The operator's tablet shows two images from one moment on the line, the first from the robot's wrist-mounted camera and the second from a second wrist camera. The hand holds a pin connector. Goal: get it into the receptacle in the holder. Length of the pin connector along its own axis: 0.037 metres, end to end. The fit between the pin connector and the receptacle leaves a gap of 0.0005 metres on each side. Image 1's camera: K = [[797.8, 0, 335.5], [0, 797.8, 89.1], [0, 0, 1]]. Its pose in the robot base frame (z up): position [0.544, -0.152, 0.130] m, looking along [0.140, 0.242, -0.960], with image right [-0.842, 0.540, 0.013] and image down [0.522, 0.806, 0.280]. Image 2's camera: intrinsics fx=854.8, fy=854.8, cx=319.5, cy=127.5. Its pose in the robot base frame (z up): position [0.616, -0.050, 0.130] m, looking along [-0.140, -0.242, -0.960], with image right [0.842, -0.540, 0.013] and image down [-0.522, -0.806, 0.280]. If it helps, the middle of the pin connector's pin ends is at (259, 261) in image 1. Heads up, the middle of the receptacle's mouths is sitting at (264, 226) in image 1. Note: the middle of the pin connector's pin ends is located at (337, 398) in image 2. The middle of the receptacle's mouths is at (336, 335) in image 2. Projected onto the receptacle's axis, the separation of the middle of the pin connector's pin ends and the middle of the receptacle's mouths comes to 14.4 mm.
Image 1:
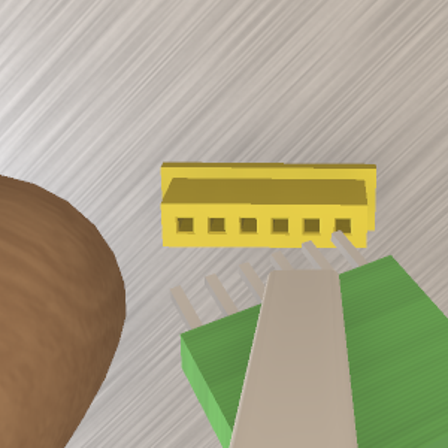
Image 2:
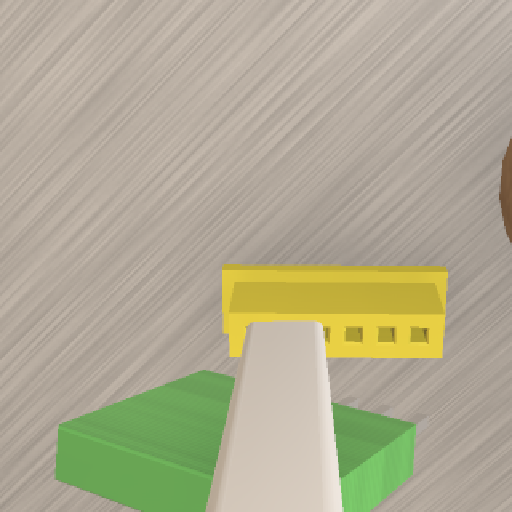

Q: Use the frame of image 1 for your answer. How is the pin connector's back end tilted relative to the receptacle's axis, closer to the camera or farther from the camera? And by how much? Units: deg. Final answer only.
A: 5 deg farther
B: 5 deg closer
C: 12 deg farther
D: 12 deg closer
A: C
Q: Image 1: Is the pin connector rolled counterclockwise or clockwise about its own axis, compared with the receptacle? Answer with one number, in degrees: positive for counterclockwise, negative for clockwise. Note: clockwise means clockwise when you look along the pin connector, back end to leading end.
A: +1
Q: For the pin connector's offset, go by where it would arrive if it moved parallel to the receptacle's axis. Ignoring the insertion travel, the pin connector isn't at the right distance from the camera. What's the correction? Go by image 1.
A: Move it farther from the camera.
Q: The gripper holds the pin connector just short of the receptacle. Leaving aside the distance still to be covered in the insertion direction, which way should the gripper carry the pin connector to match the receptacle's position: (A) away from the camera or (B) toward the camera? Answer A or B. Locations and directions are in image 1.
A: A
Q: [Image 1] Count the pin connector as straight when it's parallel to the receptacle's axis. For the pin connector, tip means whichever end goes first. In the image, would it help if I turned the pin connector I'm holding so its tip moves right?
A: Yes
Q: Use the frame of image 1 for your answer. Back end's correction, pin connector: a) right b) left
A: b
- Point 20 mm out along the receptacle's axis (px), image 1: (254, 290)
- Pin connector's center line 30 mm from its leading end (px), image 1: (373, 424)
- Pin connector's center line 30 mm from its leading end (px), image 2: (205, 470)
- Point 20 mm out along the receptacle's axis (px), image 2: (341, 414)
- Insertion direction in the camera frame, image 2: [-0.01, -0.28, 0.96]
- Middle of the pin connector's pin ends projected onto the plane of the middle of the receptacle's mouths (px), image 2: (334, 343)
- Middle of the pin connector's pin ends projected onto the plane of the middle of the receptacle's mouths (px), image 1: (266, 218)
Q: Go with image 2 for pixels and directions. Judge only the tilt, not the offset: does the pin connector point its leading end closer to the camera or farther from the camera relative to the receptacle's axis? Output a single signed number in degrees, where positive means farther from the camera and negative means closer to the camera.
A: +19
